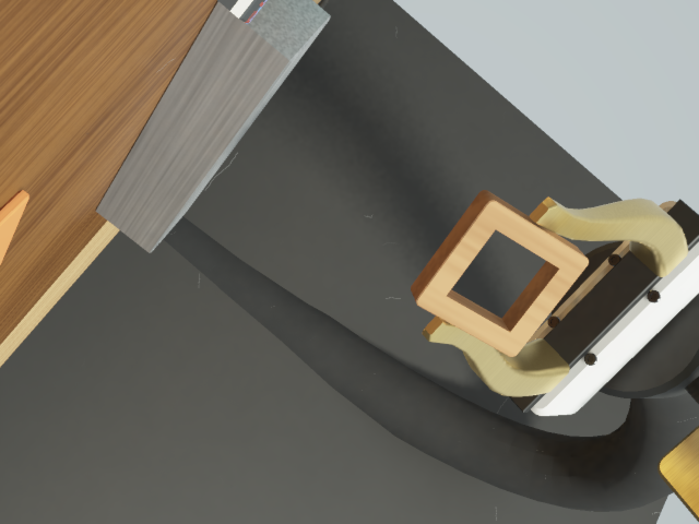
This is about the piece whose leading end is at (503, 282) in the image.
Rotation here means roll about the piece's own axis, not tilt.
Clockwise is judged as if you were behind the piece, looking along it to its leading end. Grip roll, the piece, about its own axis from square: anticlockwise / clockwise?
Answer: Clockwise
